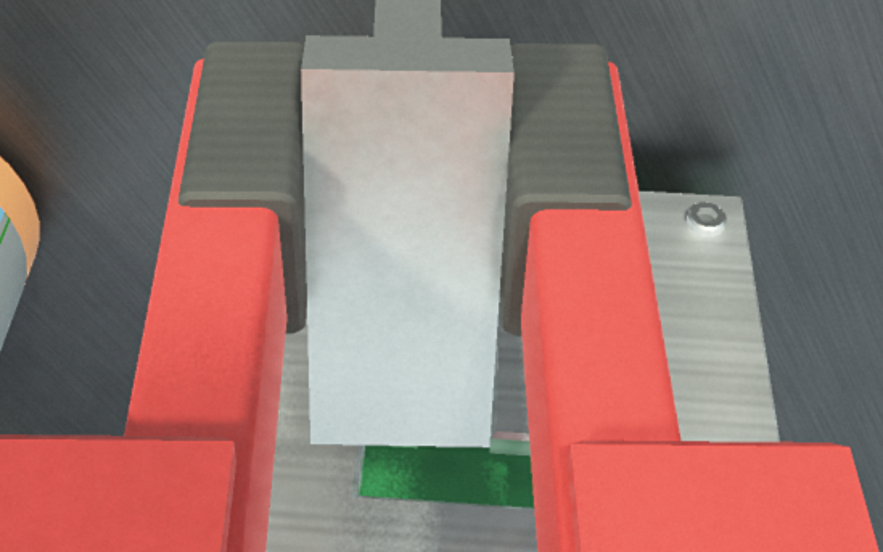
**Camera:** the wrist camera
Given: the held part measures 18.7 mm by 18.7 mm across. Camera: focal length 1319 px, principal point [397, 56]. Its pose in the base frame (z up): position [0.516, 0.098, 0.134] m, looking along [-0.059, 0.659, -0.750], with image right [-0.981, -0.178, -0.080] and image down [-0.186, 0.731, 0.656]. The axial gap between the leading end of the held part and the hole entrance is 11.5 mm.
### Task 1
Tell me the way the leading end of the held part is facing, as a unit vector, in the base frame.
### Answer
[-0.18, 0.96, 0.21]
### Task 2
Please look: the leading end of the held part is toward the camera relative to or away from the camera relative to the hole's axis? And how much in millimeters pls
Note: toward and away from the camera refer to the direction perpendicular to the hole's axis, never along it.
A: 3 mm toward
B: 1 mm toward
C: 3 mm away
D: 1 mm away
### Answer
A
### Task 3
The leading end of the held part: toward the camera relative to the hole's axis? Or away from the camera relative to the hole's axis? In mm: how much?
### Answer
Toward, 3 mm
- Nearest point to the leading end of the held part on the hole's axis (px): [457, 359]
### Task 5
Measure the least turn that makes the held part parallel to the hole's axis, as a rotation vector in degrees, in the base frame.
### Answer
[-12, -2, 0]
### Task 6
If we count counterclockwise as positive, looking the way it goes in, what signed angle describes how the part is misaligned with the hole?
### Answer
4°
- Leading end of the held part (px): [400, 382]
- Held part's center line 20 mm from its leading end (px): [403, 237]
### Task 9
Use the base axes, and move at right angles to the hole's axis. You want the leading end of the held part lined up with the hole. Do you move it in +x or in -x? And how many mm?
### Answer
-x, 6 mm
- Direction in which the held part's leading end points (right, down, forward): [-0.01, 0.87, 0.49]
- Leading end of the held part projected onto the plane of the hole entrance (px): [400, 440]
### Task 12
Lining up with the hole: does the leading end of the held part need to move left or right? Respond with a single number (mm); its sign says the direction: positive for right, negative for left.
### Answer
+6
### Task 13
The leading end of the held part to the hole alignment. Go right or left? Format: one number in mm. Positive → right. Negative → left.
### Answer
+6
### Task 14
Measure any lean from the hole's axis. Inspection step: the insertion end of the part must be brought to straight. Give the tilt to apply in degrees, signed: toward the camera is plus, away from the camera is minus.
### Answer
-12°
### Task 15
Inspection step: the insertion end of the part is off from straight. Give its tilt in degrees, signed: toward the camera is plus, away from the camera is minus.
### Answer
12°
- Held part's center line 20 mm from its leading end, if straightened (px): [400, 265]
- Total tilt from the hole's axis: 12°
